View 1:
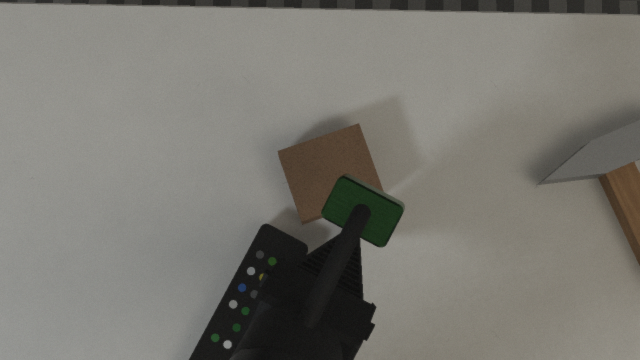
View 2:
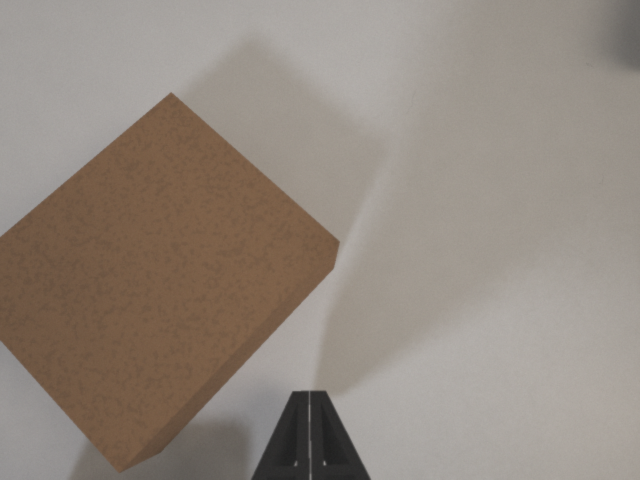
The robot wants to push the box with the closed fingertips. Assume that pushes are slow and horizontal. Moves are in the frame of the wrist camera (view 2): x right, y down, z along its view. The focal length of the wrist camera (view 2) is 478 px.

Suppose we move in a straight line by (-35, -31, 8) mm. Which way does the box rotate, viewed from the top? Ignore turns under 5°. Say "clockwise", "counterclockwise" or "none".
none
